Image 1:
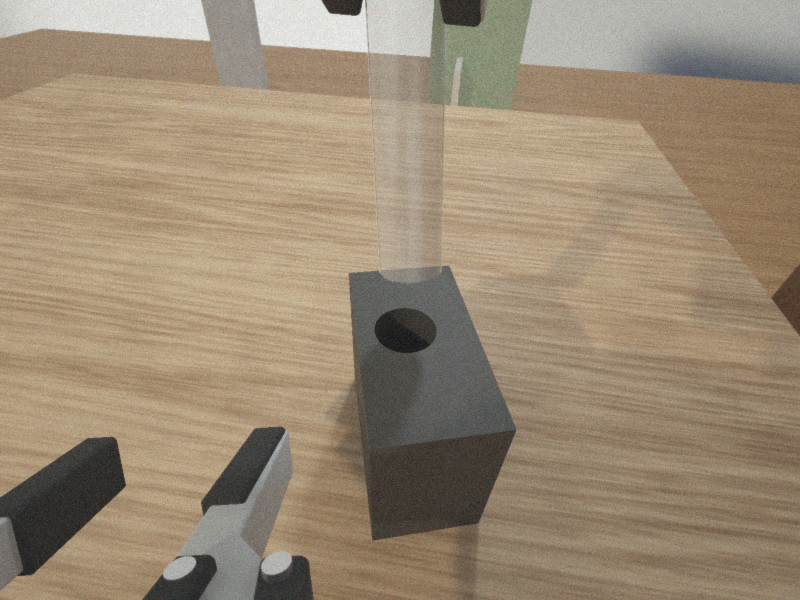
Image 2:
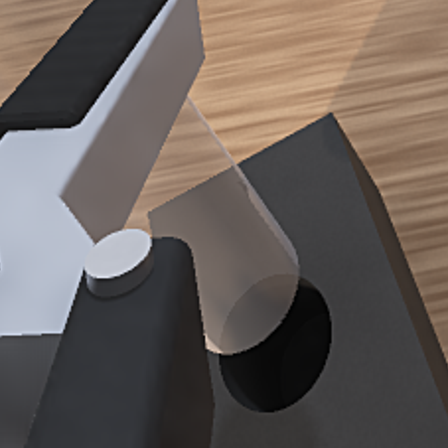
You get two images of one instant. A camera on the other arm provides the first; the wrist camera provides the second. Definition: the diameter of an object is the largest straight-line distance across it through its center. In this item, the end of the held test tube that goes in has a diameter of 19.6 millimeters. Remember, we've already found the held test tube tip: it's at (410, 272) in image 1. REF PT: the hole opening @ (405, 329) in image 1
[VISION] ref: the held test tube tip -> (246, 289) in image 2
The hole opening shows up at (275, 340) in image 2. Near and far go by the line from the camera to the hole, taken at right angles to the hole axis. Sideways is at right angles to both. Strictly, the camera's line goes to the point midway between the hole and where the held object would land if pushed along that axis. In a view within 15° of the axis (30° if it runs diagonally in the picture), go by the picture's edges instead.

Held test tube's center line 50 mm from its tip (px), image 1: (407, 97)
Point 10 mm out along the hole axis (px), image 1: (406, 308)
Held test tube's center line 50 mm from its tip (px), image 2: (123, 137)
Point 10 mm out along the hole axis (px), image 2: (262, 332)
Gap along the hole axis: 20.9 mm
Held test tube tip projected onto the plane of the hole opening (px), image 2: (275, 309)
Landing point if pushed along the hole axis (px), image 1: (407, 319)

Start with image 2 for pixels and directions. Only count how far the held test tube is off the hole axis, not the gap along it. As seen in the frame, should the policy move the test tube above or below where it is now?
Below

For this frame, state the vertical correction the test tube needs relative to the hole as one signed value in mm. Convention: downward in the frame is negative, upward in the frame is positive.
-4.0 mm

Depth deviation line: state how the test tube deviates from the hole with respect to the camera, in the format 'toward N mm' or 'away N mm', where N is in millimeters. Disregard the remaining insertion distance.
away 2.9 mm

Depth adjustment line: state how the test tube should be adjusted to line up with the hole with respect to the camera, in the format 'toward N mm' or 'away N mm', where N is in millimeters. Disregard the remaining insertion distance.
toward 2.9 mm

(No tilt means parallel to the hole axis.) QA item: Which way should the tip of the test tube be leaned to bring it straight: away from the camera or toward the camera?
The tip should be leaned 13° away from the camera.

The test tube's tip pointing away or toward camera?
toward

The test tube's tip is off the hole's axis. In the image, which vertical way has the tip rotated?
Down

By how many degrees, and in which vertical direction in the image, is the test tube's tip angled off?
8° down

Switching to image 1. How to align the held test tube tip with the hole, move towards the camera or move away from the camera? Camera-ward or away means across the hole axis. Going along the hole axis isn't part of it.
Towards

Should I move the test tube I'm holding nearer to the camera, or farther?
I should move it nearer.
